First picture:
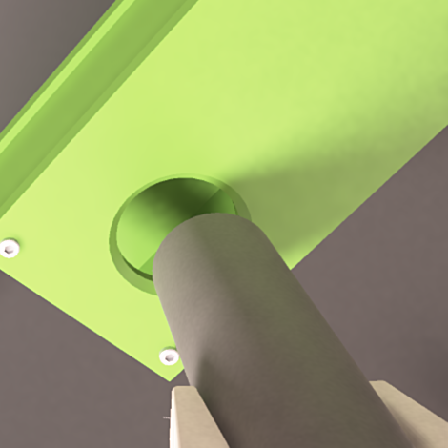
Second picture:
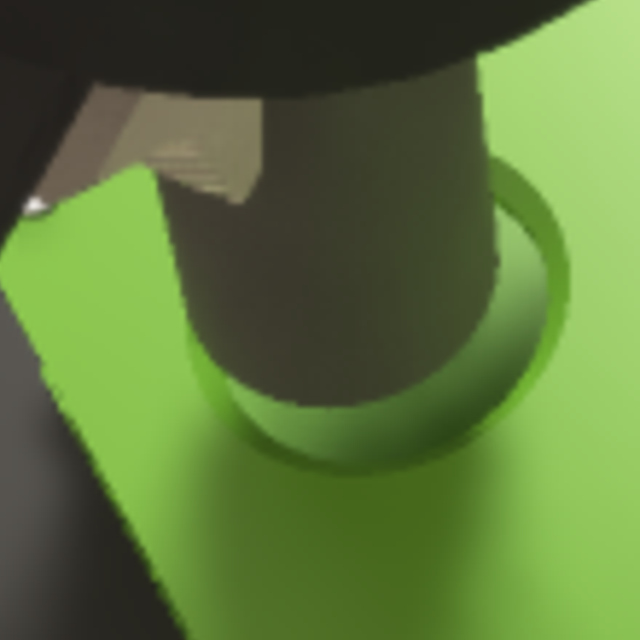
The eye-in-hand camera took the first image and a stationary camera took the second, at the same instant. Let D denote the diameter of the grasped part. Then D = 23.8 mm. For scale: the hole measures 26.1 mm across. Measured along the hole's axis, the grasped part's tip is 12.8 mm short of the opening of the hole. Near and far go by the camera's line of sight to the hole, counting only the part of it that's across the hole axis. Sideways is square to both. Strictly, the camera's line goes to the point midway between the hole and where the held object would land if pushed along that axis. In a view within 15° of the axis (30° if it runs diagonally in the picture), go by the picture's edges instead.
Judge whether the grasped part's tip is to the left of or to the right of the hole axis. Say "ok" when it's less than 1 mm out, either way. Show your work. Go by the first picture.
Tip at (213, 268), hole at (180, 237)
Gap along the axis ≈ 12.8 mm
Pushed straight in, it lands at (196, 234)
Its miss has a component of 16.4 px to the right
Scale that way ≈ 4.85 px/mm
Offset = 16.4 / 4.85 = 3.4 mm
=> right
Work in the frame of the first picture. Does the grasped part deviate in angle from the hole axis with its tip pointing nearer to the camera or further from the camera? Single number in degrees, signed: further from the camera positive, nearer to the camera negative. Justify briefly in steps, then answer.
Tip at (213, 268)
30 mm back along its center line: (261, 360)
If it were straight, that would be at (265, 375)
The difference has a component of 14.1 px nearer to the camera
At about 4.92 px/mm, that's 14.1 / 4.92 = 2.9 mm
Its back end leans asin(2.9 / 30) = 6° that way, so its tip points further from the camera
=> 6
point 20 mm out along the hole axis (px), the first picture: (205, 294)
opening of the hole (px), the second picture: (379, 300)
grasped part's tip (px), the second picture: (341, 266)
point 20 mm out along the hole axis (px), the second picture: (334, 182)
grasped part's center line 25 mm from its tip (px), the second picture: (314, 109)
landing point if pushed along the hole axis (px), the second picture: (369, 340)
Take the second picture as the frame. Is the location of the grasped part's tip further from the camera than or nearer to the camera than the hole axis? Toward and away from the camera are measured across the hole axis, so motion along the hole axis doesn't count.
nearer
